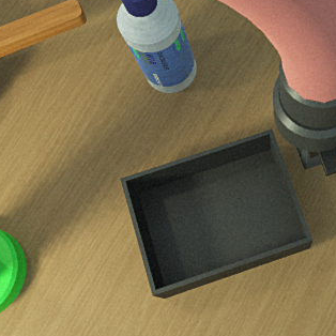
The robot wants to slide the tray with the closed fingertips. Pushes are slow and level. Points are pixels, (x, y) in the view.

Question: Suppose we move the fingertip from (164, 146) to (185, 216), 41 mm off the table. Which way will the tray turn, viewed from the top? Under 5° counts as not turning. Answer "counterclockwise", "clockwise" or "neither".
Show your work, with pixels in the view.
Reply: In the view, it goes mostly down.
The center of mass is at (218, 215). Projected to the push's height, it's at (215, 210).
The push's line passes left of the center of mass.
Pushing down, left of the center of mass, turns it counterclockwise.
Answer: counterclockwise
